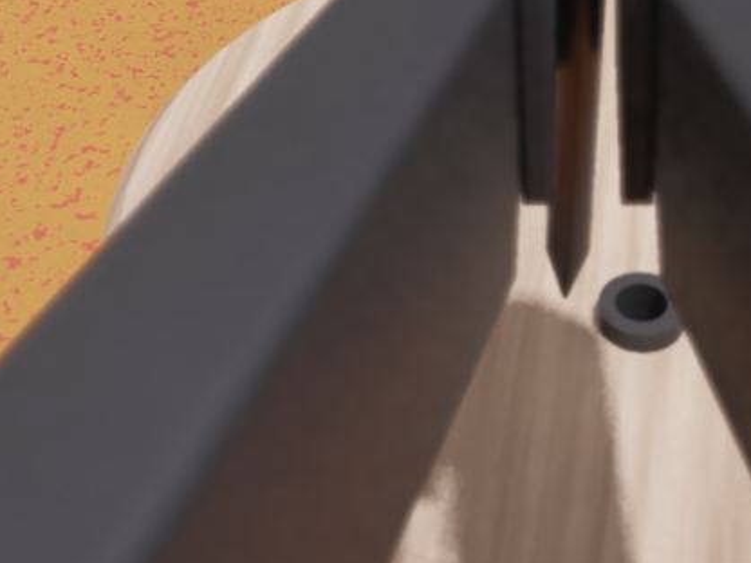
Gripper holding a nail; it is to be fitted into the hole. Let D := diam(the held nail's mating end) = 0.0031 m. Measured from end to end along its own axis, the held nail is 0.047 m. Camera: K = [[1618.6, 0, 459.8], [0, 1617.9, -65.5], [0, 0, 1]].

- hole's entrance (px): [641, 302]
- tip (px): [565, 296]
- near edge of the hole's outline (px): [641, 322]
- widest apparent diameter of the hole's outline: 53 px
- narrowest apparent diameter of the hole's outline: 38 px
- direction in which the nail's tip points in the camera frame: [0.00, 0.84, 0.54]
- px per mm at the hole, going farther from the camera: 9.3
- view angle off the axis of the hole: 45 degrees
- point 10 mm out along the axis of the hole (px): [644, 206]
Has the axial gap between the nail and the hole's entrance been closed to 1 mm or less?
no
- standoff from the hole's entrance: 10.4 mm
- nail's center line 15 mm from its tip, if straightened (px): [564, 128]
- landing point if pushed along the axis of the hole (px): [565, 399]
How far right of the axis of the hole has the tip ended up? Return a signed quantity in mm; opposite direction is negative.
-5.6
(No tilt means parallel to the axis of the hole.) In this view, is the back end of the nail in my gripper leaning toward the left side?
No
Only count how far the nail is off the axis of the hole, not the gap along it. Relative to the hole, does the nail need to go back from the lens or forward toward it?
Back from the lens, 10.0 mm.
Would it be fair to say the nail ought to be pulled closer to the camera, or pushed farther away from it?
pushed
